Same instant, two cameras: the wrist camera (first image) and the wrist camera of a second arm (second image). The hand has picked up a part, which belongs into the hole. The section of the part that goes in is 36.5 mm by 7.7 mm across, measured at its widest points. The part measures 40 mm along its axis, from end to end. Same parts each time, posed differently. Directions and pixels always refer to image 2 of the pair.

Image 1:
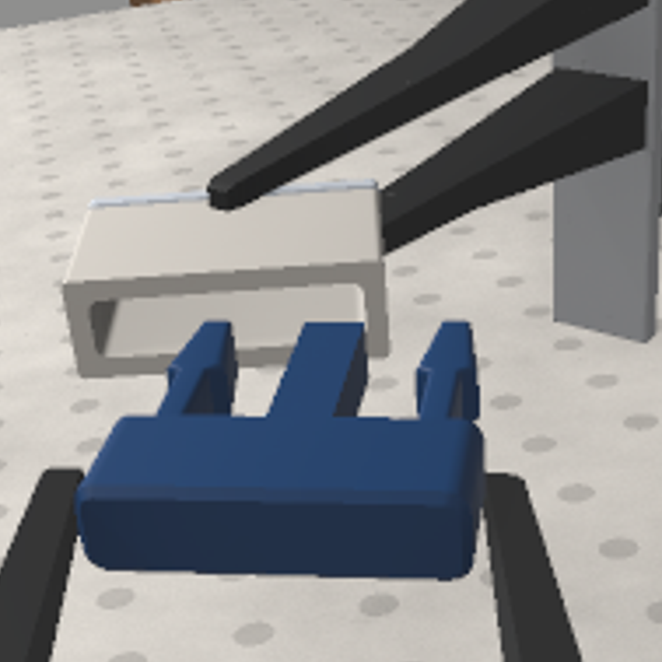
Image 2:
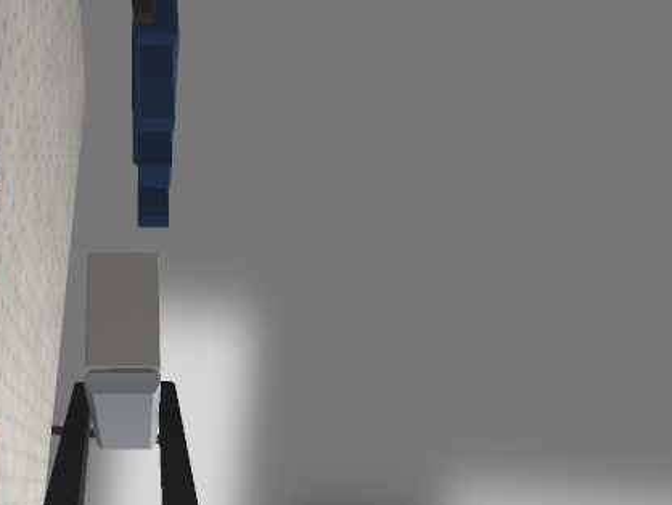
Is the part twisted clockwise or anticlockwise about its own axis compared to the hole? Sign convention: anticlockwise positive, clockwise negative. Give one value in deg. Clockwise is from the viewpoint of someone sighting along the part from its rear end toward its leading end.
0
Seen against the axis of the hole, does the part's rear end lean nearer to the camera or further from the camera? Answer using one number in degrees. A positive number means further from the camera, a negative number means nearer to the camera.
+10
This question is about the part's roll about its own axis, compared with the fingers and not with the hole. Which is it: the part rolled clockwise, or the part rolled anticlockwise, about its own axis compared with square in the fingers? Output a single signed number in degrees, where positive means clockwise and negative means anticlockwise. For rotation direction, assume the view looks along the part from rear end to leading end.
-6
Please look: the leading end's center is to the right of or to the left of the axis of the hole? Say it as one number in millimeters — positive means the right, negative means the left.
+7.1

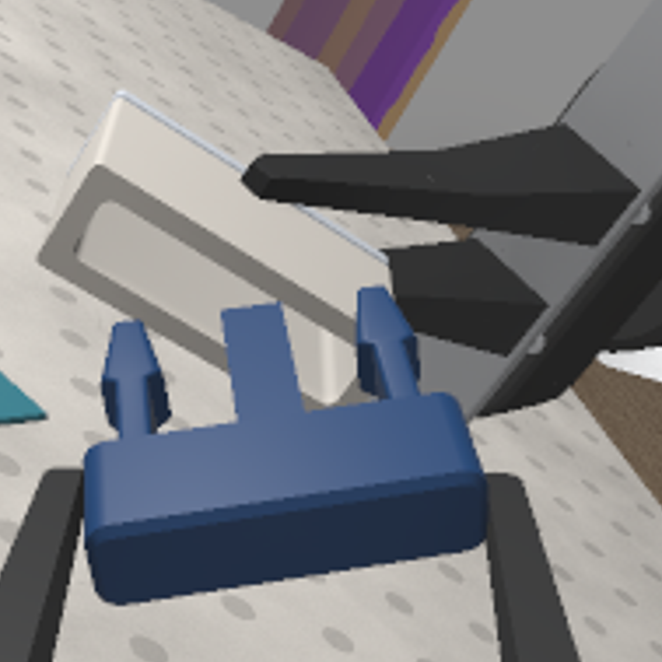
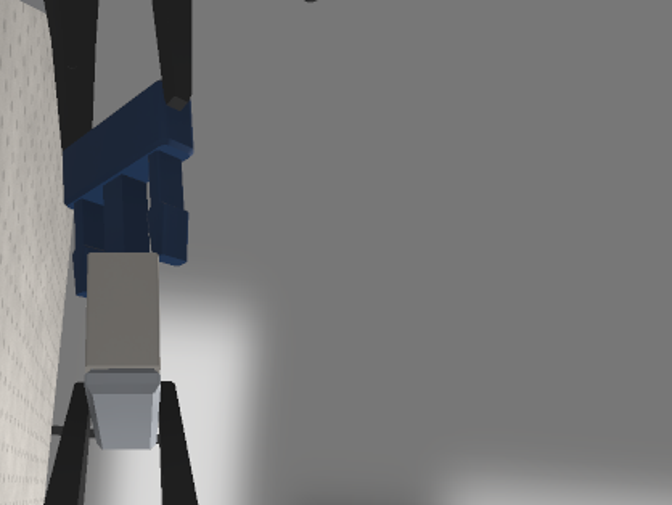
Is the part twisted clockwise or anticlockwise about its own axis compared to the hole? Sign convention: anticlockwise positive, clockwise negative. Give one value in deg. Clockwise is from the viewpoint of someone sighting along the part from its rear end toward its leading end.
+39
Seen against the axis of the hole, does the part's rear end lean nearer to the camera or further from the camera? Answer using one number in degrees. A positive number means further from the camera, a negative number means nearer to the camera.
-9
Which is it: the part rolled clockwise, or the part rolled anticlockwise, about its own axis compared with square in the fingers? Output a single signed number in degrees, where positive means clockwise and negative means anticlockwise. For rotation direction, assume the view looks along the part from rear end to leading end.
-6
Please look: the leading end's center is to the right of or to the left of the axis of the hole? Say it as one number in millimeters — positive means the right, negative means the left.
+0.7

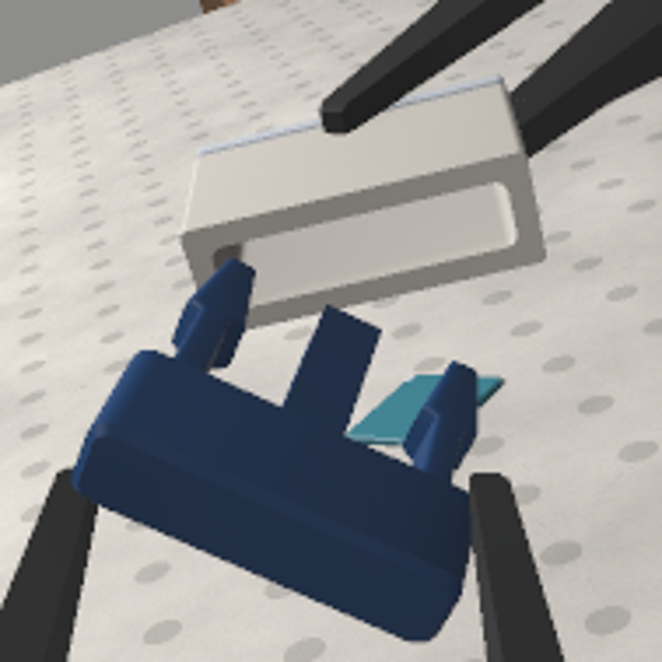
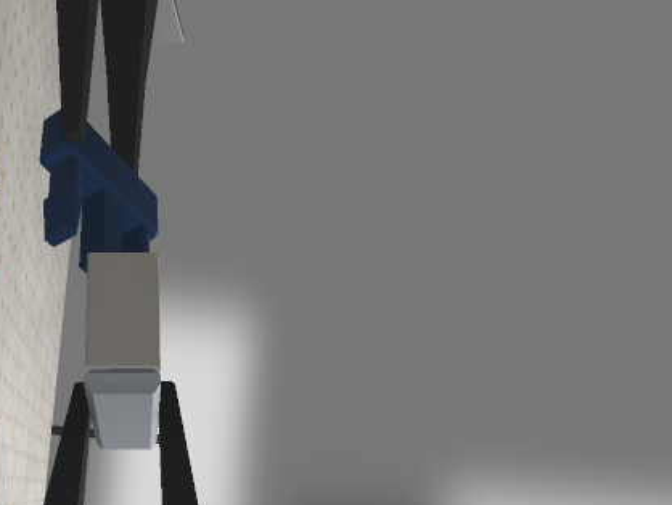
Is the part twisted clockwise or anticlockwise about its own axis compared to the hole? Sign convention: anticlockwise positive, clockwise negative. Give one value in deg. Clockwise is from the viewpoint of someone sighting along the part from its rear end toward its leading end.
-37
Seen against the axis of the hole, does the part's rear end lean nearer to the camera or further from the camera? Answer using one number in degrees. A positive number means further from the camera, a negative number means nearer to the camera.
+12
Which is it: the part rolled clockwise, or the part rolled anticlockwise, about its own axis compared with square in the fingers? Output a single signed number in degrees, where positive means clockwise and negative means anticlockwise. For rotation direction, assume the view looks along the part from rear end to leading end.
+21
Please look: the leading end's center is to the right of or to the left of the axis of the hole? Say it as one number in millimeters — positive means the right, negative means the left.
-6.1
